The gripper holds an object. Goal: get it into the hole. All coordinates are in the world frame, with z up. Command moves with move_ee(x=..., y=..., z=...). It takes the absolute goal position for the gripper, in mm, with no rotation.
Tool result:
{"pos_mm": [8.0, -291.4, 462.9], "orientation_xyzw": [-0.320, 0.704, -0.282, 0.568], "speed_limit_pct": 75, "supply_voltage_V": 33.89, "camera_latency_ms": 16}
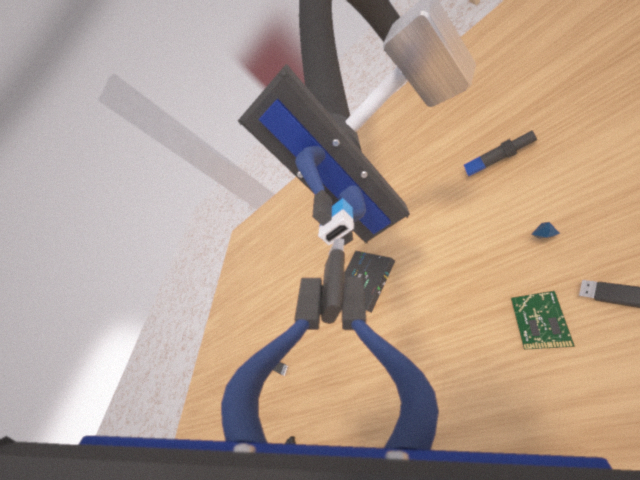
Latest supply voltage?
33.89 V
